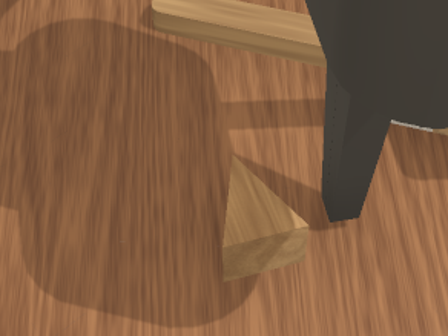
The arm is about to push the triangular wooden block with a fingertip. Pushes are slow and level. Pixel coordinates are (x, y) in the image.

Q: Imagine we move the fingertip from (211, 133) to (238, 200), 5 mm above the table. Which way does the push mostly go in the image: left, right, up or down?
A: down

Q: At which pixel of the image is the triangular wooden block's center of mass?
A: (253, 226)

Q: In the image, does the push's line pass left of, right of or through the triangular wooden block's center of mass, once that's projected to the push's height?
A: Through it

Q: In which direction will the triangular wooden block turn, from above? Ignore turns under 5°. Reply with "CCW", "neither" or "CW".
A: neither
